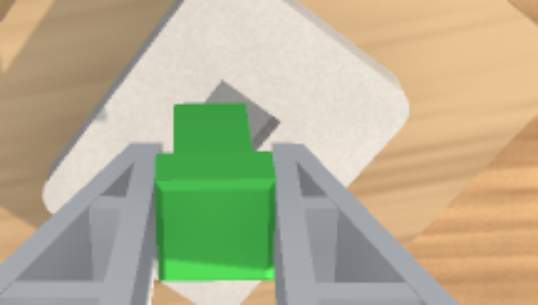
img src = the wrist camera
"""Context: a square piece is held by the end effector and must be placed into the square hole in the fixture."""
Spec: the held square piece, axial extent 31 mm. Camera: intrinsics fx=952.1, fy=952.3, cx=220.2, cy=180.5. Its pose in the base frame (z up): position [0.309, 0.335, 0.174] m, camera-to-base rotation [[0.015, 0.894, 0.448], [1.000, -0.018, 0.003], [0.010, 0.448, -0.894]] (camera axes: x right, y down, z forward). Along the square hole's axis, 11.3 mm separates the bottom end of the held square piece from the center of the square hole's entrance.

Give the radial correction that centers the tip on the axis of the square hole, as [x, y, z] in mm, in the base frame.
[3.8, 3.2, 0.0]
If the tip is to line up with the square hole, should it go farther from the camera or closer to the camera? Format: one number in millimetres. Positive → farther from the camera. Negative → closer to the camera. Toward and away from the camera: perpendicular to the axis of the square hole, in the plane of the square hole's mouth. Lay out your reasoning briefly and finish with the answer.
Tip at (210, 135), square hole at (229, 128)
Gap along the axis ≈ 11.3 mm
Pushed straight in, it lands at (210, 108)
Its miss has a component of 20.3 px closer to the camera
Scale that way ≈ 5.34 px/mm
Offset = 20.3 / 5.34 = 3.8 mm
So: 3.8
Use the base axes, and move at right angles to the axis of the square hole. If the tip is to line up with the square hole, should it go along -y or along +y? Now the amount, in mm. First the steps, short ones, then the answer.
Move right ≈ 3.2 mm, along [-0.01, 1.00, 0.00]
Move farther from the camera ≈ 3.8 mm, along [1.00, 0.01, 0.00]
y: 3.2 × 1.0 + 3.8 × 0.01 = 3.2 mm
So: +y, 3.2 mm
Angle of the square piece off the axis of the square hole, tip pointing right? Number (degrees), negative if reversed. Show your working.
Tip at (210, 135)
30 mm back along its center line: (215, 233)
If it were straight, that would be at (210, 226)
The difference has a component of 5.2 px right
At about 7.49 px/mm, that's 5.2 / 7.49 = 0.7 mm
Its back end leans asin(0.7 / 30) = 1° that way, so its tip points left
So: -1
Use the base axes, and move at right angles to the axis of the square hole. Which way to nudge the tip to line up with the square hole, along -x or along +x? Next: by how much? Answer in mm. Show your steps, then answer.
Move right ≈ 3.2 mm, along [-0.01, 1.00, 0.00]
Move farther from the camera ≈ 3.8 mm, along [1.00, 0.01, 0.00]
x: 3.2 × -0.01 + 3.8 × 1.0 = 3.8 mm
So: +x, 3.8 mm
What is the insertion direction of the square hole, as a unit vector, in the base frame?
[0.00, 0.00, -1.00]
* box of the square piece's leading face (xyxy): [174, 102, 245, 167]
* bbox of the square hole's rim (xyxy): [177, 79, 281, 175]
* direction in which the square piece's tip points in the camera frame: [-0.03, -0.48, 0.88]
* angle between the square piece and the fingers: 5°
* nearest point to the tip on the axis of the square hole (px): (230, 156)
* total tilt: 2°
